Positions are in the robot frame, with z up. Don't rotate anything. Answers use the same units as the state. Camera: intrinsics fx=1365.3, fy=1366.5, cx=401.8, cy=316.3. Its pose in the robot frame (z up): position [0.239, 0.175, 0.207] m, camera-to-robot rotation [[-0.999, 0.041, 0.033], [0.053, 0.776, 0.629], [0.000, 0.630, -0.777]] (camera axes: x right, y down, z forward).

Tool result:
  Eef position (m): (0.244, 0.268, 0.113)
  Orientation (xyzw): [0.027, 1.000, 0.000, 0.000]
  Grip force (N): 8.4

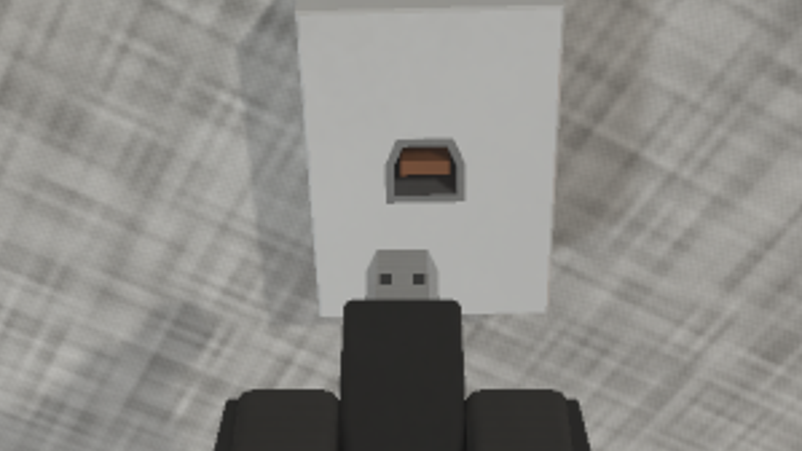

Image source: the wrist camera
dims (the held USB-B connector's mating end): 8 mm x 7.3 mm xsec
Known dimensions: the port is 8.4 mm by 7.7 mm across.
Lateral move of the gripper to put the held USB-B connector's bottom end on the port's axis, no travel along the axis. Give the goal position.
(0.241, 0.276, 0.113)

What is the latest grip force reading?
8.4 N

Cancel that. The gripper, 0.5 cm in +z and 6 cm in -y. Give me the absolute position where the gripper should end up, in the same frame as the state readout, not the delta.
(0.244, 0.208, 0.118)
